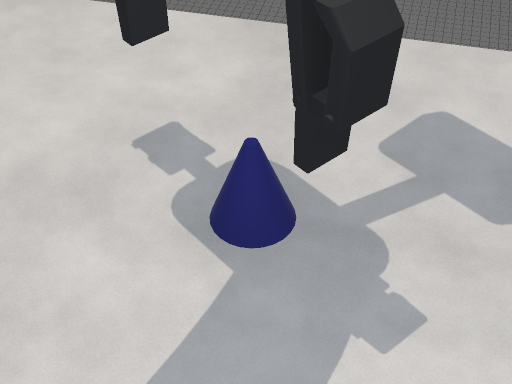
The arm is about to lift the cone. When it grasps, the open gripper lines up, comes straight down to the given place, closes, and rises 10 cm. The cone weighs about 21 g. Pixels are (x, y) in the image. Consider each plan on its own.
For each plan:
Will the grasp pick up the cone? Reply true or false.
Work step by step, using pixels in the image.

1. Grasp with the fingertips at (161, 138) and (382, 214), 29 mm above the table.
Way in: clear.
The fingers overlap it by 16 mm from their tips.
Width at the pads: 18 mm
Once gripped, the pads press on it about 20° from head-on.
Weight: about 21 g
Center of mass: (252, 196), 0 mm horizontally from the middle of where it's gripped
The pads can hold that.
Answer: true

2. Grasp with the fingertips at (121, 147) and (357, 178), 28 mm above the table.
Way in: clear.
The fingers overlap it by 18 mm from their tips.
Width at the pads: 19 mm
Once gripped, the pads press on it about 20° from head-on.
Weight: about 21 g
Center of mass: (252, 196), 2 mm horizontally from the middle of where it's gripped
The pads can hold that.
Answer: true
